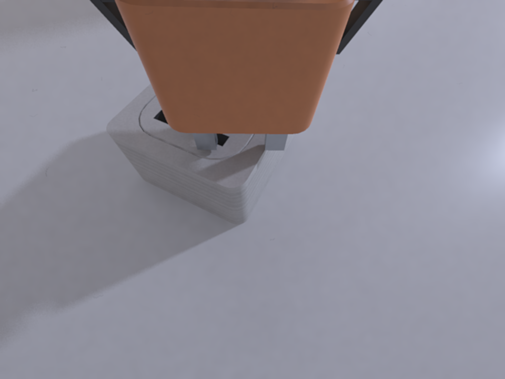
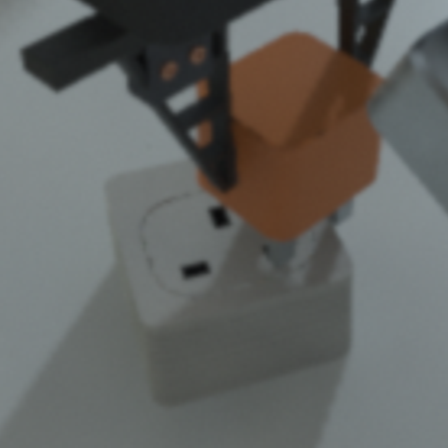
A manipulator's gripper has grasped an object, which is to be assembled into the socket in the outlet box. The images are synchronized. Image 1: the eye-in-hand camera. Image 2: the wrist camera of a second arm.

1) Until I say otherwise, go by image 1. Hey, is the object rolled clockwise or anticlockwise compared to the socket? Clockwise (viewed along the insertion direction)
anticlockwise
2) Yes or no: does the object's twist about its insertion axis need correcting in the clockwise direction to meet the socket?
Yes
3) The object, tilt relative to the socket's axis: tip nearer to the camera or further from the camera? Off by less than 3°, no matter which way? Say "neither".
further
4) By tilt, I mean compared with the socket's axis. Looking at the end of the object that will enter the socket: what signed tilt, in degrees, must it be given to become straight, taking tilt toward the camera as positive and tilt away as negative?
4°
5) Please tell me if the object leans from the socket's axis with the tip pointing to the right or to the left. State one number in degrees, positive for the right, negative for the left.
-1
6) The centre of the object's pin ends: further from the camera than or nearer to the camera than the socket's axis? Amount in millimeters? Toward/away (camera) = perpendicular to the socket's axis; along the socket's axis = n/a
nearer, 10 mm
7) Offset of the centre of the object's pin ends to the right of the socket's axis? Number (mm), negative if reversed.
12
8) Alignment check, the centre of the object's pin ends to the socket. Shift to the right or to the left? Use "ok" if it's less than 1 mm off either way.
left
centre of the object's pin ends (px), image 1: [241, 123]
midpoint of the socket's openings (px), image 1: [204, 110]
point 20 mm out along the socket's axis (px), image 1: [193, 58]
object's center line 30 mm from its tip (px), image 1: [239, 39]
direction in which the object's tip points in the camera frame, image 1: [-0.02, 0.44, 0.90]
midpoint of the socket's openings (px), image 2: [227, 235]
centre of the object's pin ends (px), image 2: [285, 220]
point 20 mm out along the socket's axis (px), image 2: [223, 178]
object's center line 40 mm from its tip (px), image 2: [291, 104]
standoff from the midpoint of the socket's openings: 1 mm
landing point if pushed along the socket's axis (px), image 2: [285, 223]
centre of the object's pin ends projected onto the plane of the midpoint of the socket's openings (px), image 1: [241, 126]
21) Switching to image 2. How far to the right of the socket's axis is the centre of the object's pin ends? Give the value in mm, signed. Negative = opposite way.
16
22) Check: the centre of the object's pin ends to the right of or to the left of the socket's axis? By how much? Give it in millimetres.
right, 16 mm
